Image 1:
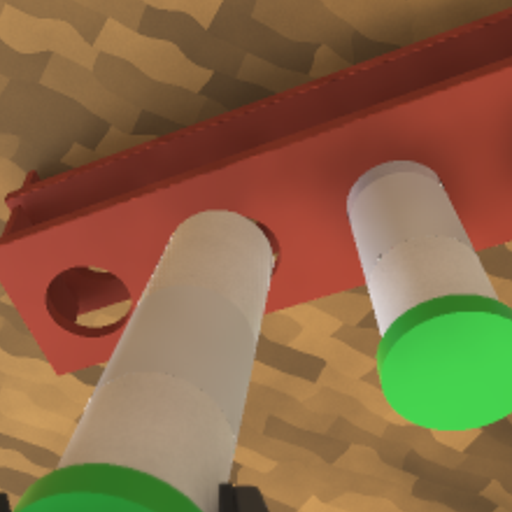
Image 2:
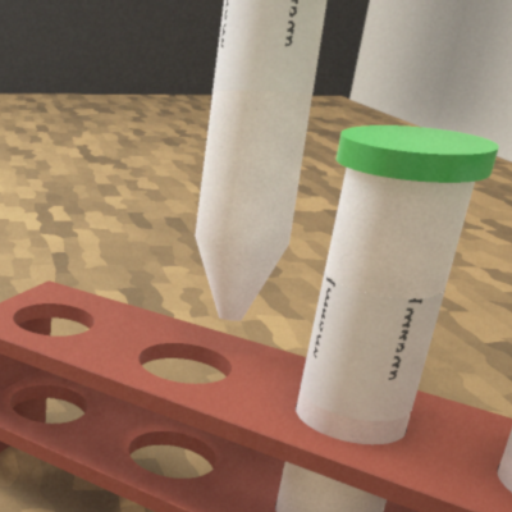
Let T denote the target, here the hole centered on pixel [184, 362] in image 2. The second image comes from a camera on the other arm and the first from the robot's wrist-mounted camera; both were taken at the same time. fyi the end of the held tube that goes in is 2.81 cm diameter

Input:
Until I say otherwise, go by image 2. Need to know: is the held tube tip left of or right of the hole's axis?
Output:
right
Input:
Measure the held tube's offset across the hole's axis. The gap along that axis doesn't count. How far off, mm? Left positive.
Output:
-12 mm
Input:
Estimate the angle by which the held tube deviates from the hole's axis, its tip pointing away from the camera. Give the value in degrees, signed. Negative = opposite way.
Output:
-12
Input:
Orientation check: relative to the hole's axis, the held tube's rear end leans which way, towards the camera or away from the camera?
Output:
away
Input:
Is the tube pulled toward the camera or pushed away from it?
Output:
pushed
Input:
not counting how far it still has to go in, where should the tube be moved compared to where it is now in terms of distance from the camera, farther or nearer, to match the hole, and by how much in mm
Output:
nearer, 14 mm
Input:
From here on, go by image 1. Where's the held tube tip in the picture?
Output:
(232, 223)
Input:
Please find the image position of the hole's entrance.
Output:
(234, 255)
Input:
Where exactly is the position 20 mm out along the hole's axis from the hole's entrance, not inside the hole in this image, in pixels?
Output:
(235, 292)
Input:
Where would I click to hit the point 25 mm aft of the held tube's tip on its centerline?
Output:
(219, 259)
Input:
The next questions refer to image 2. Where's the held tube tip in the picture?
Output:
(230, 318)
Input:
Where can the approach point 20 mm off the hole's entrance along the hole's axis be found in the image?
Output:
(192, 303)
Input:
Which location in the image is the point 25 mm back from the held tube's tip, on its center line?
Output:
(241, 240)
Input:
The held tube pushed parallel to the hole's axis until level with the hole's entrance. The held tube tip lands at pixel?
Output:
(225, 349)
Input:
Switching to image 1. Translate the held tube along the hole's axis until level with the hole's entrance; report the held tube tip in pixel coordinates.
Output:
(231, 204)
